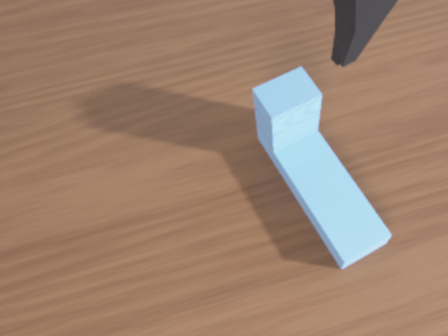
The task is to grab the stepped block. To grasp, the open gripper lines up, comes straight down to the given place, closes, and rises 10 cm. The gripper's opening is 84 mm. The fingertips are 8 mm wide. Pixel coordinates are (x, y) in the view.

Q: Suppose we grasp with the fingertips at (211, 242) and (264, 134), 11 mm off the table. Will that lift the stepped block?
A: No.
